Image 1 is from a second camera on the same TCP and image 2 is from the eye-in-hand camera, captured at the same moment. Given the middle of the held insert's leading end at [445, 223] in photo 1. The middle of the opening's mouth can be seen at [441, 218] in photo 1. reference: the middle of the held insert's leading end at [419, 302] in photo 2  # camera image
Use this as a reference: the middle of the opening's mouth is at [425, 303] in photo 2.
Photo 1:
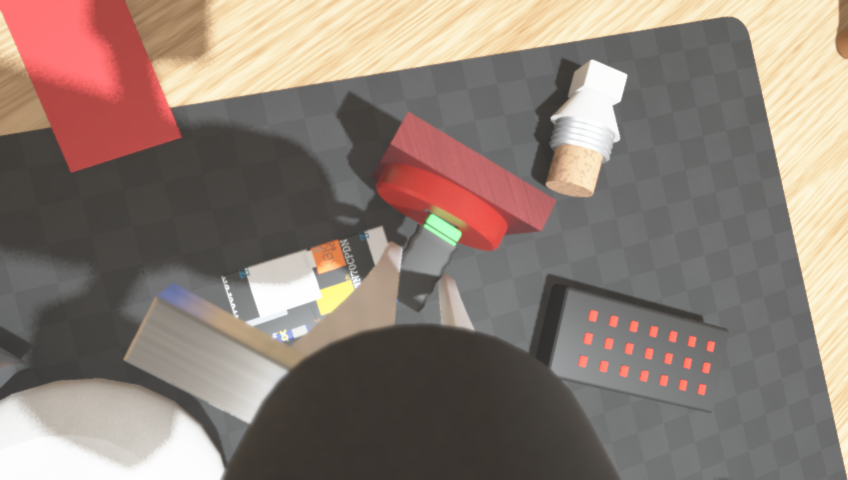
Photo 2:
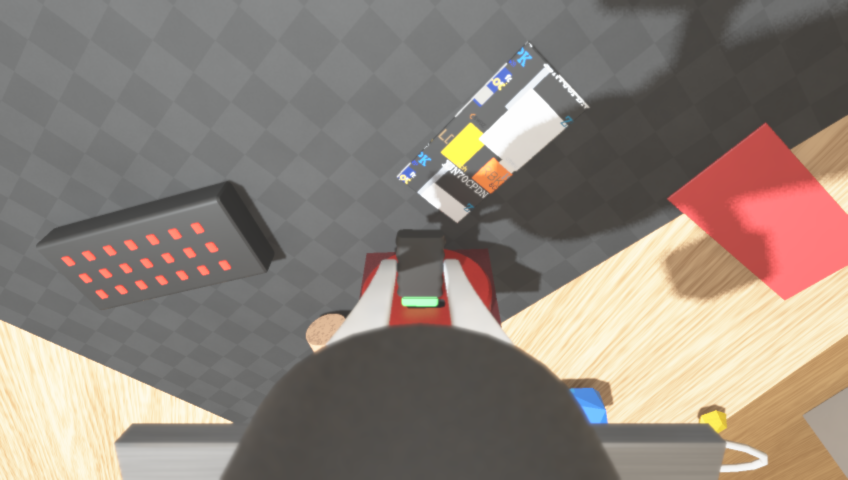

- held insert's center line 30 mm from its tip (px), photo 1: [407, 288]
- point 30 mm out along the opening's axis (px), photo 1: [406, 285]
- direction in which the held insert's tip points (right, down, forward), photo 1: [0.51, -0.85, 0.11]
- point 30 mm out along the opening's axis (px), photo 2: [422, 248]
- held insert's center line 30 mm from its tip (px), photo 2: [420, 246]
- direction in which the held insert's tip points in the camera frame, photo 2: [-0.01, 0.80, 0.61]
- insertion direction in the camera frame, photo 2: [0.05, 0.79, 0.61]
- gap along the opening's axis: 0.8 mm
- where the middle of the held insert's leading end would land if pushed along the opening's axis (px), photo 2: [420, 303]
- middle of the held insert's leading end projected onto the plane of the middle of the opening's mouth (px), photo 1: [446, 221]

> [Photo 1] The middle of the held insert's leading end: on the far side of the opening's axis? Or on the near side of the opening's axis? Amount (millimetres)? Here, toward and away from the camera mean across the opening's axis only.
far side, 0.5 mm

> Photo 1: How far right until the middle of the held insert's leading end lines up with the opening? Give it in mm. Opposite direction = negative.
-2.4

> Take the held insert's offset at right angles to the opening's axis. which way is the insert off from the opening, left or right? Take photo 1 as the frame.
right

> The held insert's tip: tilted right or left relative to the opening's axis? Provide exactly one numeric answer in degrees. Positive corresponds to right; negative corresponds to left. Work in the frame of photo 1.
3

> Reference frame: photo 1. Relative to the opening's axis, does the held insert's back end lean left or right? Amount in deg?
left, 3 degrees

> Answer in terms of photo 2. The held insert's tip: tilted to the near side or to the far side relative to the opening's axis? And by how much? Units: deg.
near side, 1 degree
